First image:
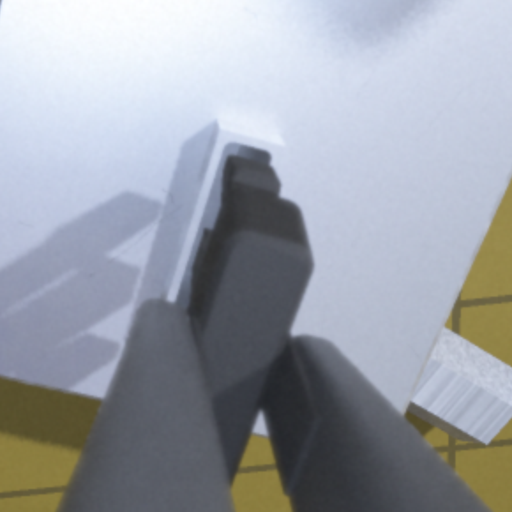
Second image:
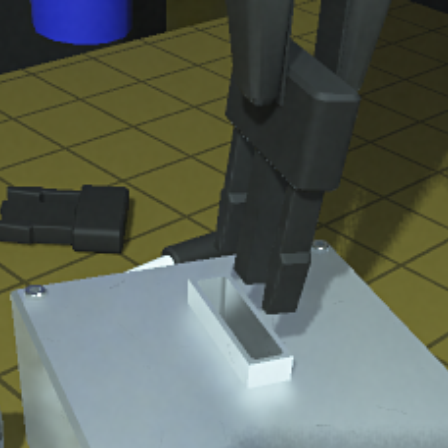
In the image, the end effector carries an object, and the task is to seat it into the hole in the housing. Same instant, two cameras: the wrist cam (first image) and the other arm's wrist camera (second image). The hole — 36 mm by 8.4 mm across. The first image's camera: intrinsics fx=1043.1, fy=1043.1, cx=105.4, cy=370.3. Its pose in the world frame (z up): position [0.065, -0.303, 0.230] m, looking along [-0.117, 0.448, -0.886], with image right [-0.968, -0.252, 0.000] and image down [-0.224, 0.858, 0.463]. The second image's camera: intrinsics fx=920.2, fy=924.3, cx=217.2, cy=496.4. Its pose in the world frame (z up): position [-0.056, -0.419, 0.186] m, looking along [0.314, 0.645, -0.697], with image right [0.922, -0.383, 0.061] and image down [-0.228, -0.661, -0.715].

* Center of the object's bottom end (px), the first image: (220, 252)
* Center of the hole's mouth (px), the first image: (217, 244)
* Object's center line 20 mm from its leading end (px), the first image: (221, 299)
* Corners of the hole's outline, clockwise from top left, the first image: (226, 139), (274, 152), (209, 340), (165, 330)
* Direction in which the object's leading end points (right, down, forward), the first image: [0.09, -0.44, 0.90]
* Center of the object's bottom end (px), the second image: (253, 277)
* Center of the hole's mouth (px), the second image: (238, 315)
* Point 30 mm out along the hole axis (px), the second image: (248, 201)
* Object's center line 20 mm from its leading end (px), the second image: (269, 196)
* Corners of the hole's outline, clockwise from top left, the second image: (195, 281), (225, 276), (284, 353), (252, 360)
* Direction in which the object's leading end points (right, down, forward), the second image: [-0.15, 0.73, 0.66]
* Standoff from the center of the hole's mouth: 1.22 cm
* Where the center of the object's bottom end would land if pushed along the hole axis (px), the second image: (249, 321)
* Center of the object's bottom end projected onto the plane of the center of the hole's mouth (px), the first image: (213, 227)
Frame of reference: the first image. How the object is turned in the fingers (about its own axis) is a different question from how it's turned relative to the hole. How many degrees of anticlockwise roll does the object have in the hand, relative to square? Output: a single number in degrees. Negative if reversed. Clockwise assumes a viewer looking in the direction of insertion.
0
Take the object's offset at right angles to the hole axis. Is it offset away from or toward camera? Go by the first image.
Toward
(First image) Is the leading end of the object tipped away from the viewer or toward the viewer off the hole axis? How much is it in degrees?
3° away
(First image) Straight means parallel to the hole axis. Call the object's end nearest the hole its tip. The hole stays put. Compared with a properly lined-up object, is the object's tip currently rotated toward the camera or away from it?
The tip is rotated 3° away from the camera.
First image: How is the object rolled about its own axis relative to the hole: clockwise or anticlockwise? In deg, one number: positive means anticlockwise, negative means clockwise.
0
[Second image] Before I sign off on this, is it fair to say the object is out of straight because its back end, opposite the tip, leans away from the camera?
Yes
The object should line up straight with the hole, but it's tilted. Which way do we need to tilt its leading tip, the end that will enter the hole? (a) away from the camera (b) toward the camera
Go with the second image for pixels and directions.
a
